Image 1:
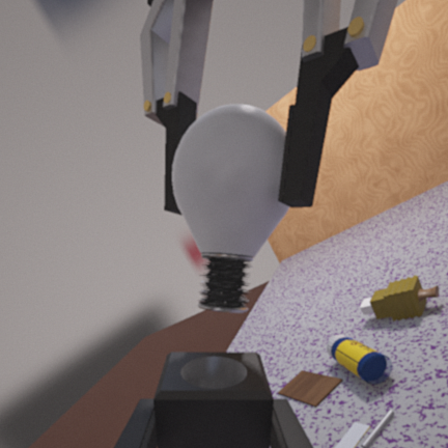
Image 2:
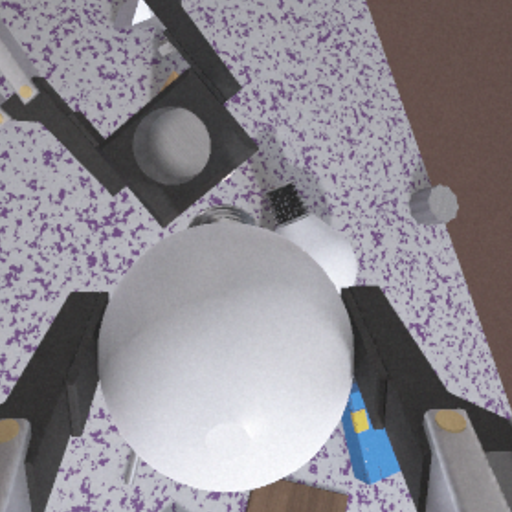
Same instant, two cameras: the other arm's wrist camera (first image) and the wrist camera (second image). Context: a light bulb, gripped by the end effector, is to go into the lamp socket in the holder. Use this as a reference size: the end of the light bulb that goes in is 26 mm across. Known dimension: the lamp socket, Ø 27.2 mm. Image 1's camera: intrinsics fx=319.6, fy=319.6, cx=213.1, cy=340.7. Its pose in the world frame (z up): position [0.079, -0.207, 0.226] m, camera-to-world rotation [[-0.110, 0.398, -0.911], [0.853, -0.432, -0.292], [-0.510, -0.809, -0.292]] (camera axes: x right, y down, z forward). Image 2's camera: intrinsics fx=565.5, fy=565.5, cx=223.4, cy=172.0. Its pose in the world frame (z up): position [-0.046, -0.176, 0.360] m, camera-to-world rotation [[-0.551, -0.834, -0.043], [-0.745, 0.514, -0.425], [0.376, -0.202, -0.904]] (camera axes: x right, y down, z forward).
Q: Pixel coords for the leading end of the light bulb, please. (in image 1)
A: (222, 309)
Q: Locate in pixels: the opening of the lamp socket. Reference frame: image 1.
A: (213, 371)
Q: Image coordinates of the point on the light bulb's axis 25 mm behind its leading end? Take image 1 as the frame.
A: (227, 257)
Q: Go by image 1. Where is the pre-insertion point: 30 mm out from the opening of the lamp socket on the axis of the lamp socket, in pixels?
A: (214, 300)
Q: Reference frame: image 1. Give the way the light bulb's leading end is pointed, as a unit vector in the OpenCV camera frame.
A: [-0.08, 0.98, 0.20]
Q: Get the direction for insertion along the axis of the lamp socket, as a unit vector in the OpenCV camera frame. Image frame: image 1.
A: [0.00, 0.92, 0.40]
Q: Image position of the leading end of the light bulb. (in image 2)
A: (223, 239)
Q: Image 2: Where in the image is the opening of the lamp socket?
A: (171, 145)
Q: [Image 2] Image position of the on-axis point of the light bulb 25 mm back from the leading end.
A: (224, 276)
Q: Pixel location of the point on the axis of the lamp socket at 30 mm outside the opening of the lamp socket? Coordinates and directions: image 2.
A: (156, 150)
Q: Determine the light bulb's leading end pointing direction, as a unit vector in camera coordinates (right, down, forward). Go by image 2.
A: [-0.01, -0.30, 0.95]
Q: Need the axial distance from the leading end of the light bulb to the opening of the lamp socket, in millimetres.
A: 15
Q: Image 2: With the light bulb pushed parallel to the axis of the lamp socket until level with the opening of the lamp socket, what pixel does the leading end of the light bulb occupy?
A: (226, 230)
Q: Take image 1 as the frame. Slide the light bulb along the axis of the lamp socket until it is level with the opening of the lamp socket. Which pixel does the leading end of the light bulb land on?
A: (222, 337)
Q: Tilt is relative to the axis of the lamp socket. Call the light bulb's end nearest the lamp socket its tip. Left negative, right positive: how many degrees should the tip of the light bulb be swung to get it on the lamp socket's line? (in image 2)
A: 4°
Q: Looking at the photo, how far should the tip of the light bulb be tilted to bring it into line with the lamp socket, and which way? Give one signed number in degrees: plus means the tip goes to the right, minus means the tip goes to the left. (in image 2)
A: 4°
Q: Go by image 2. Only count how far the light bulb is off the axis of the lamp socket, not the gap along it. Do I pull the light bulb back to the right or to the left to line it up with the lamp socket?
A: left
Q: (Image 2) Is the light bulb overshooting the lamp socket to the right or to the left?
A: right
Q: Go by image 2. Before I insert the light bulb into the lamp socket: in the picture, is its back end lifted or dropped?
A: Dropped
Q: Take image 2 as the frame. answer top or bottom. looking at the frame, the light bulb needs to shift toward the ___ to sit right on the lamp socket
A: top
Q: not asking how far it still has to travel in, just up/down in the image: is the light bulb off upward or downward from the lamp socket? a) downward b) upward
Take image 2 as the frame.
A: a
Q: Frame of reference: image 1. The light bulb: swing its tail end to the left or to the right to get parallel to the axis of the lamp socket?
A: left
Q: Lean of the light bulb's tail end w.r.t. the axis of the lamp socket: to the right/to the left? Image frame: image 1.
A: right
